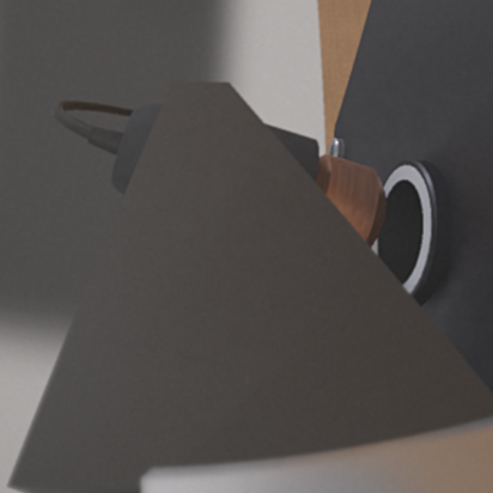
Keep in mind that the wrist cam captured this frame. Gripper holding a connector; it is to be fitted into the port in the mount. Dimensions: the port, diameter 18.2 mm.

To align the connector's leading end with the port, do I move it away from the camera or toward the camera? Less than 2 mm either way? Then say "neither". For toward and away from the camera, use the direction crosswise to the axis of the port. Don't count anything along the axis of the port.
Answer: toward
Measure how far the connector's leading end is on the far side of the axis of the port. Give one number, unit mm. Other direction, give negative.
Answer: 6
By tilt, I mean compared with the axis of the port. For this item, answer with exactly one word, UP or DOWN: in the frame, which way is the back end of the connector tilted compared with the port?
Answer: UP
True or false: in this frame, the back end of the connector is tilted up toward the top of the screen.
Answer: True
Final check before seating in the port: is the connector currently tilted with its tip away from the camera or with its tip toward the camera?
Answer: It is tilted with its tip 2° toward the camera.
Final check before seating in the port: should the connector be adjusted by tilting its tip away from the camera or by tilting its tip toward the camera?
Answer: It should be adjusted by tilting its tip 2° away from the camera.
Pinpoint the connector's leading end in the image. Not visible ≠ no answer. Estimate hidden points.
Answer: (370, 220)
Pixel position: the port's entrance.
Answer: (398, 233)
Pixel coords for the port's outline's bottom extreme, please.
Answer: (393, 287)
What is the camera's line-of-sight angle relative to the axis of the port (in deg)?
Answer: 65°
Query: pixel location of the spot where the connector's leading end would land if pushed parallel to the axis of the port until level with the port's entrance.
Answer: (386, 221)
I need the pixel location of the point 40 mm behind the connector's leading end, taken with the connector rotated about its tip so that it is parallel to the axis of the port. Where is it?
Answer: (140, 195)
